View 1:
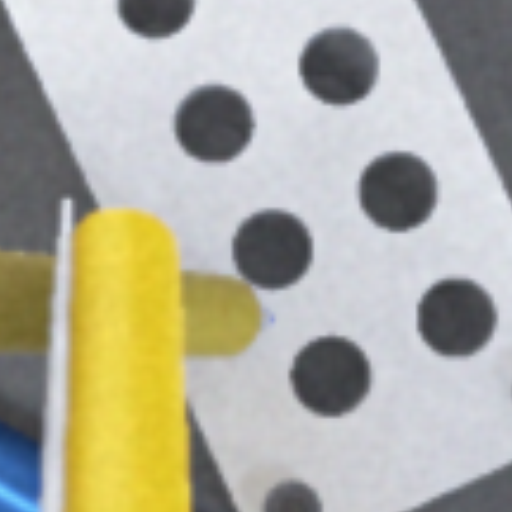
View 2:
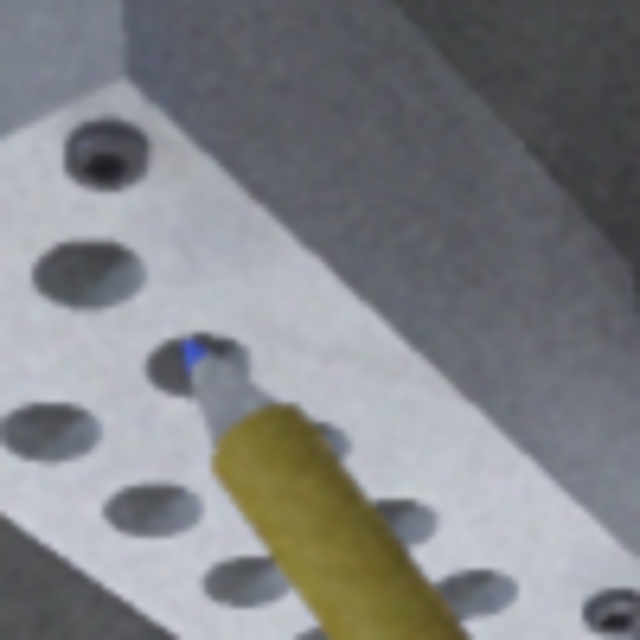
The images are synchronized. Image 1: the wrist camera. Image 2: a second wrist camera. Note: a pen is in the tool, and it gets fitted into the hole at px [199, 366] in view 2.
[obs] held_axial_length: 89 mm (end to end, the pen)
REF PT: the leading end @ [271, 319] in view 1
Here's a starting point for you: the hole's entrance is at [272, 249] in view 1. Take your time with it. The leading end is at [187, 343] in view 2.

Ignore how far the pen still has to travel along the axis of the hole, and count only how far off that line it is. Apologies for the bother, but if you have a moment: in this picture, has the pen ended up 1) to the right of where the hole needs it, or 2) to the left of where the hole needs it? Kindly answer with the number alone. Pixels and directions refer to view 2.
2
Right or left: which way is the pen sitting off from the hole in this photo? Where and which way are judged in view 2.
left
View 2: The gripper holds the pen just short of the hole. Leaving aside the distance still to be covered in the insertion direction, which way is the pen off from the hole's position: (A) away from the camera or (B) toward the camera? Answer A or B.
B
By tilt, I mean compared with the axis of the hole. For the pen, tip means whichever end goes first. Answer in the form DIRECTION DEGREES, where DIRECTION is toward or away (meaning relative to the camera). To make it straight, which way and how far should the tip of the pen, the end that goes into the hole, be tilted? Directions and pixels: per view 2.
toward 3
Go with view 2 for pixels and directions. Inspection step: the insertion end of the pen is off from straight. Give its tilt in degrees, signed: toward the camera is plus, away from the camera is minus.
-3°
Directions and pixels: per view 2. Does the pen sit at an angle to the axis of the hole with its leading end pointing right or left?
left
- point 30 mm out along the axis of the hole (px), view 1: [280, 234]
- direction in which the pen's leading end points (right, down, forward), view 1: [0.51, 0.04, 0.86]
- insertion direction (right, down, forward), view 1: [0.07, 0.03, 1.00]
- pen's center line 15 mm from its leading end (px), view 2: [280, 472]
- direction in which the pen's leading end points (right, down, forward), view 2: [-0.54, -0.69, 0.48]
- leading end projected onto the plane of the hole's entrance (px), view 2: [185, 310]
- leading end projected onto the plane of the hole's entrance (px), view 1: [270, 320]
